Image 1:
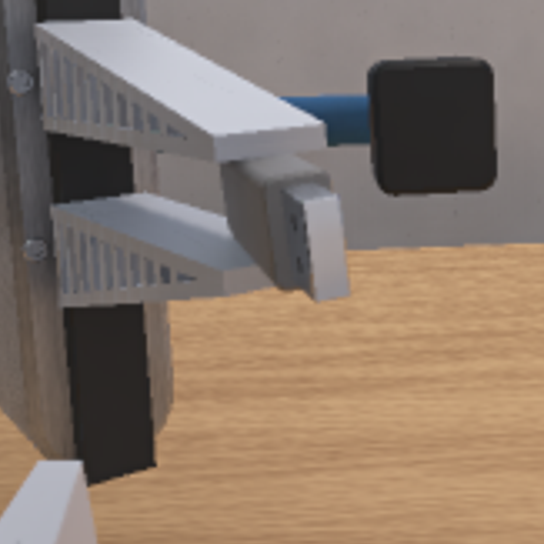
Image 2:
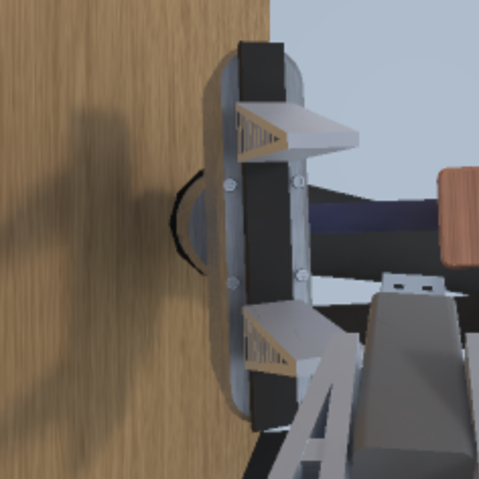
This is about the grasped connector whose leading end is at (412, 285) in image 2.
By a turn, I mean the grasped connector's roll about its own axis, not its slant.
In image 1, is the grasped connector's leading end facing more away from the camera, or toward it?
Toward

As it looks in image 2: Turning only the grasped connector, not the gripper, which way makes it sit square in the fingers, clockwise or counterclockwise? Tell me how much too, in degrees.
4° counterclockwise
